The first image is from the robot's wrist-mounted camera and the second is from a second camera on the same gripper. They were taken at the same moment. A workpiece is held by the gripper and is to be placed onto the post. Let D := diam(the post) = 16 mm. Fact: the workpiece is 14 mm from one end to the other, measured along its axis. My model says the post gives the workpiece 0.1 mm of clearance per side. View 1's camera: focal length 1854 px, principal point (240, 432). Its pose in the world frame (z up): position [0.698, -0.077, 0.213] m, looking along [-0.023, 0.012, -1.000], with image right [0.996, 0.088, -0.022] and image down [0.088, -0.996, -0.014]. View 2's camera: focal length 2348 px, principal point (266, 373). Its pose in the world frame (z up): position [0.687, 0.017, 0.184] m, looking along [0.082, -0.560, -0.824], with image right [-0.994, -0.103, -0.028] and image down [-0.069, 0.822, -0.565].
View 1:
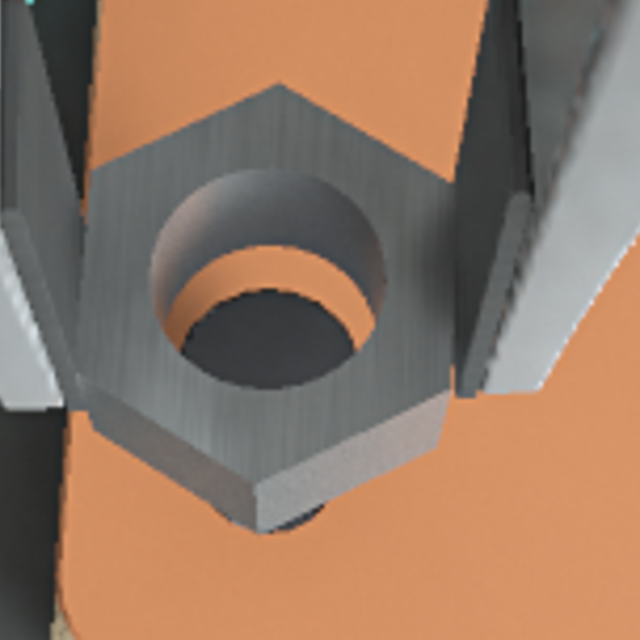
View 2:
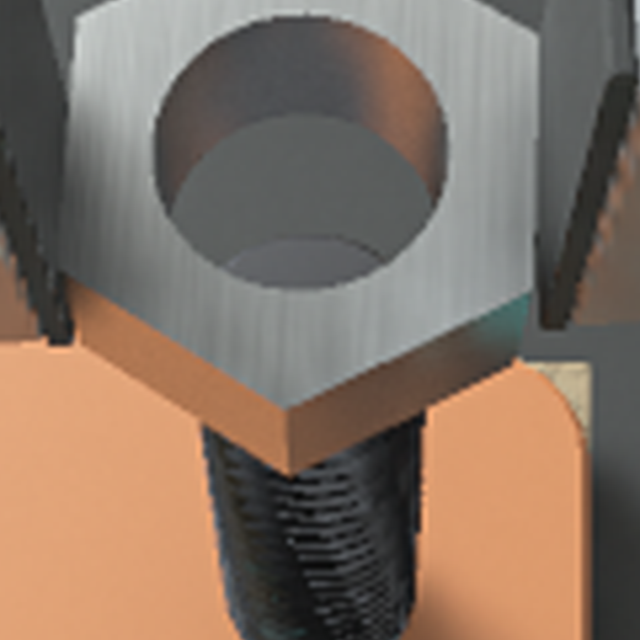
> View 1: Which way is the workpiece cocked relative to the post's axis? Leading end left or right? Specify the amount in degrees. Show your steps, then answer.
Leading end at (269, 345)
10 mm back along its center line: (268, 296)
If it were straight, that would be at (270, 316)
The difference has a component of 1.8 px left
At about 14.21 px/mm, that's 1.8 / 14.21 = 0.1 mm
Its back end leans asin(0.1 / 10) = 1° that way, so its leading end points right
Answer: right, 1 degree

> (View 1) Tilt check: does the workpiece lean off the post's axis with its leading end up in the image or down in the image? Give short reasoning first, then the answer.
Leading end at (269, 345)
10 mm back along its center line: (268, 296)
If it were straight, that would be at (270, 316)
The difference has a component of 20.7 px up in the image
At about 13.97 px/mm, that's 20.7 / 13.97 = 1.5 mm
Its back end leans asin(1.5 / 10) = 9° that way, so its leading end points down in the image
Answer: down

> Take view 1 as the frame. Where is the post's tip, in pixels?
(269, 378)

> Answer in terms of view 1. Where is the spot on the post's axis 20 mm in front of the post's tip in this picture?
(270, 326)

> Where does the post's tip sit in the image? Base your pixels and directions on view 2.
(308, 334)

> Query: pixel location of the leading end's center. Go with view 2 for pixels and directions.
(303, 239)

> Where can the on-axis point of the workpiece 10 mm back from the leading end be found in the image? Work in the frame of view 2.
(301, 175)

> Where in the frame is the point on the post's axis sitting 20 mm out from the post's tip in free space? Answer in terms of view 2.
(300, 174)

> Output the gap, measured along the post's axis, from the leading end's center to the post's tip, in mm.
12.7 mm

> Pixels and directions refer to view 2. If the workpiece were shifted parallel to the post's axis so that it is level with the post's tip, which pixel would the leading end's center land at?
(307, 335)

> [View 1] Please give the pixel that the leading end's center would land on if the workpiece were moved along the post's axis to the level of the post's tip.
(269, 377)
